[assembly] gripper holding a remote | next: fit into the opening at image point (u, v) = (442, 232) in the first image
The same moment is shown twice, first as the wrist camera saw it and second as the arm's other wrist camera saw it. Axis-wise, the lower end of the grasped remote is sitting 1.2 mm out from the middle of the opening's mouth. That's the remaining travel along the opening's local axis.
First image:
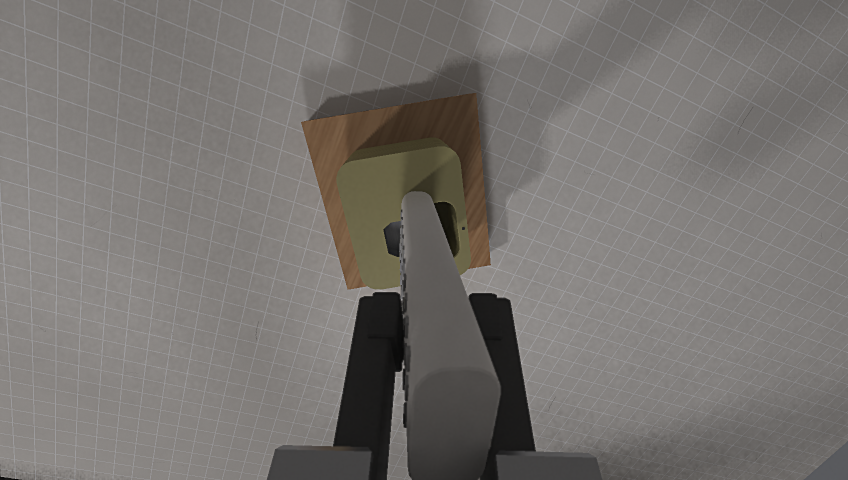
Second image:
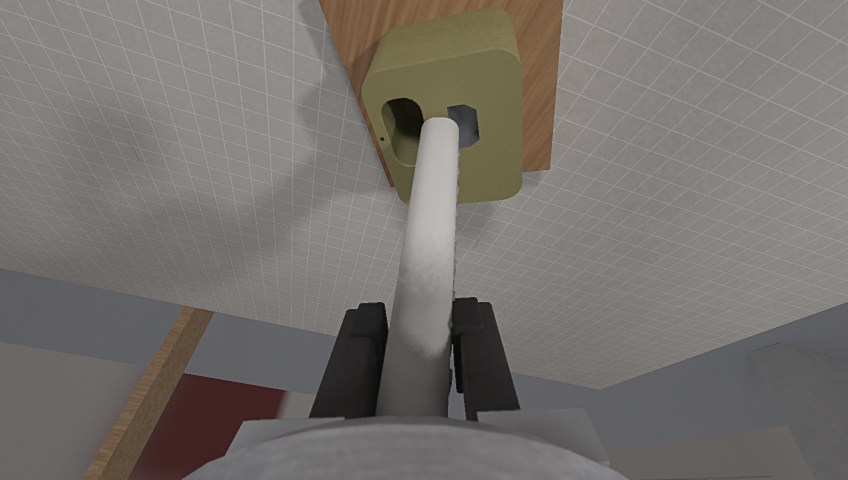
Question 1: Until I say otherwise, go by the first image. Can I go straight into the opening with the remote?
No. Roll the remote 12.2 deg counterclockwise, as seen from its rear end. Shift the remote 13.3 mm right and 11.3 mm to the far side. Then guide it straight in.
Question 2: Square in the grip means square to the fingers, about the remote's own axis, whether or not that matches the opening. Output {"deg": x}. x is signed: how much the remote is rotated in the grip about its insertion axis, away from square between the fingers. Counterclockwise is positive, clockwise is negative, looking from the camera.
{"deg": -3.9}
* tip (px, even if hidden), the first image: (416, 221)
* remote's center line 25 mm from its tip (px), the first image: (418, 237)
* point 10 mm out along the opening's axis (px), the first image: (444, 238)
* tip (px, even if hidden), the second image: (439, 149)
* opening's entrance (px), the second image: (407, 135)
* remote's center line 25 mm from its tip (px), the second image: (436, 183)
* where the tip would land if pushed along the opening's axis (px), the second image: (439, 148)
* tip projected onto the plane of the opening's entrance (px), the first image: (416, 220)
